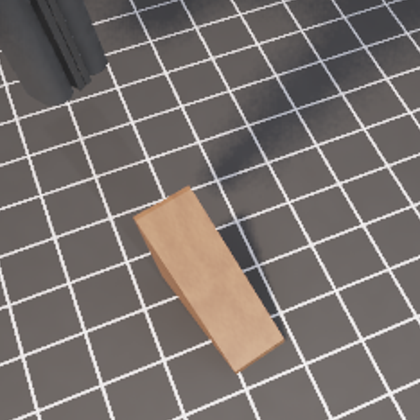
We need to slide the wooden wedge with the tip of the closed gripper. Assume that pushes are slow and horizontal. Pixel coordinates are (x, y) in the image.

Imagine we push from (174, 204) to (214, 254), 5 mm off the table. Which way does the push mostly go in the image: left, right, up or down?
down

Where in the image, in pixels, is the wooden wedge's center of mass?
(204, 277)

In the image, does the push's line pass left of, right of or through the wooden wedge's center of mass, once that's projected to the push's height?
Right of it

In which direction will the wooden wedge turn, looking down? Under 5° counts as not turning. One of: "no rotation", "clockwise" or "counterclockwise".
clockwise
